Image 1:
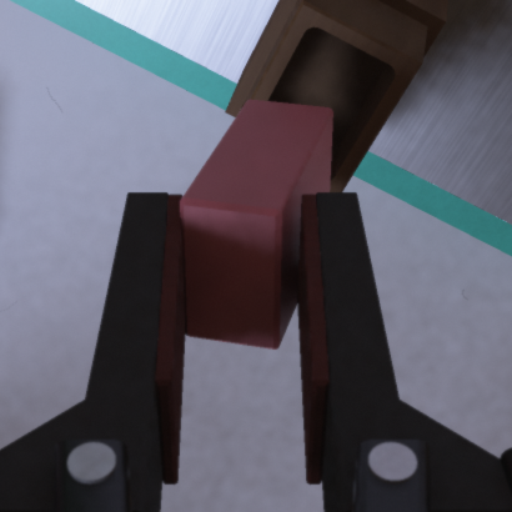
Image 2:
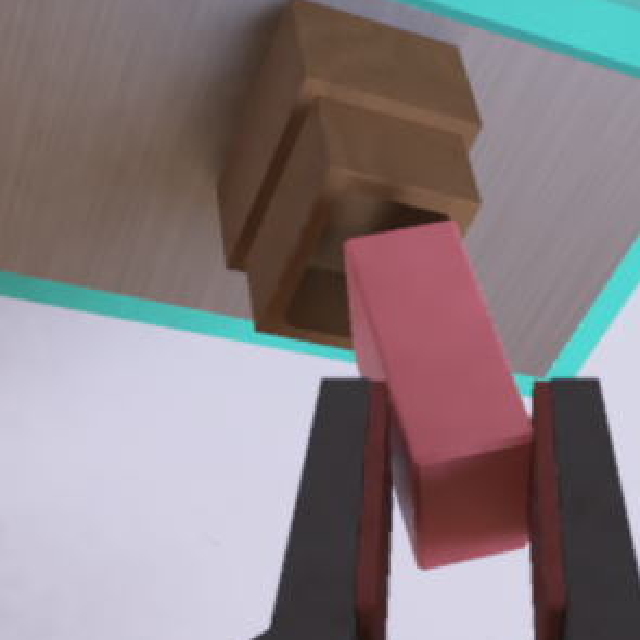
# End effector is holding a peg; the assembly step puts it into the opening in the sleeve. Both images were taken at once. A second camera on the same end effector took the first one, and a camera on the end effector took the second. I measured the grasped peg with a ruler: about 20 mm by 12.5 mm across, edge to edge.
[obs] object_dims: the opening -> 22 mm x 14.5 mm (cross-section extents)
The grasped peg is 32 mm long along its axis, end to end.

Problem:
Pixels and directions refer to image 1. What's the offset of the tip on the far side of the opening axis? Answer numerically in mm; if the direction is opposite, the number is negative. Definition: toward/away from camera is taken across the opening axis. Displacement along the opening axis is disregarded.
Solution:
5.6

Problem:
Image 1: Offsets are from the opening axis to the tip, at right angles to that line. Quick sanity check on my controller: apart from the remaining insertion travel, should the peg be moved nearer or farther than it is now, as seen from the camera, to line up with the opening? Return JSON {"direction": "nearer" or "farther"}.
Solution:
{"direction": "nearer"}

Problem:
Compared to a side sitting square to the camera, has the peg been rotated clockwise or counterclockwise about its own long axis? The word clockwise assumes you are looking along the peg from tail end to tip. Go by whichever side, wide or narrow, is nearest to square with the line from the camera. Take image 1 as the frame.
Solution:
counterclockwise

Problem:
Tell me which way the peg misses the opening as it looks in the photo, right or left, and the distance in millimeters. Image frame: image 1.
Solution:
Left, 1.9 millimeters

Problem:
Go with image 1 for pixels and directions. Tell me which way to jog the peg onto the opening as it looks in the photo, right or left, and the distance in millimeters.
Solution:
Right, 1.9 millimeters

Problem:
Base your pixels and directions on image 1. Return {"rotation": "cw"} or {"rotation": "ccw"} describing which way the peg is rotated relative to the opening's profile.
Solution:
{"rotation": "ccw"}

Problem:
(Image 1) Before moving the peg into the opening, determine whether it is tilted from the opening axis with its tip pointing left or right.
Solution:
right

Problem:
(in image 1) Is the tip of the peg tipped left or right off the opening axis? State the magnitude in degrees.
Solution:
right, 5°

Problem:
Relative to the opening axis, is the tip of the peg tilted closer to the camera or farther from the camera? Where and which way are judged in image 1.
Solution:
farther

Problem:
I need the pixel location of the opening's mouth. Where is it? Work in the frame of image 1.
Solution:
[319, 107]

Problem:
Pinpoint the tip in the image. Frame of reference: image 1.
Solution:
[288, 166]

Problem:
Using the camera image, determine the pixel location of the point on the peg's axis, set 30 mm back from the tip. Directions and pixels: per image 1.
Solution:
[233, 270]

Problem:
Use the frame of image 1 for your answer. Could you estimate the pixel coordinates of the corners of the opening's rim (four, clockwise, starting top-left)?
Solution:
[309, 22], [399, 70], [329, 185], [244, 143]

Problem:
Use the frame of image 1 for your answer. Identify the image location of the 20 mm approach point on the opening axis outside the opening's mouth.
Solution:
[300, 173]

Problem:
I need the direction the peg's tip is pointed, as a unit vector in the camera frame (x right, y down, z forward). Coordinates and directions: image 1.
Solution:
[0.26, -0.52, 0.81]

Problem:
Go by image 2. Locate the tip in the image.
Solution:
[401, 290]

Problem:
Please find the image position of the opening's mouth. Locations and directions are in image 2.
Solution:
[365, 271]

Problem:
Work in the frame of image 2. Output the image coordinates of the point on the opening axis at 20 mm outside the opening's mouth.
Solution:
[390, 390]

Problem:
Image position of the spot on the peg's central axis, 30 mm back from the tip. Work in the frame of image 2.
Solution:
[470, 493]

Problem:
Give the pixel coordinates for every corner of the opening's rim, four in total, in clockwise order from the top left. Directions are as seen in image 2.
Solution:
[342, 188], [456, 216], [386, 346], [279, 324]

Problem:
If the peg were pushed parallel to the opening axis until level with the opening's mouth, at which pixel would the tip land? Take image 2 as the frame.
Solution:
[389, 236]

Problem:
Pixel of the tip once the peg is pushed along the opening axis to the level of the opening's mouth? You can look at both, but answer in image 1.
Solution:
[298, 136]
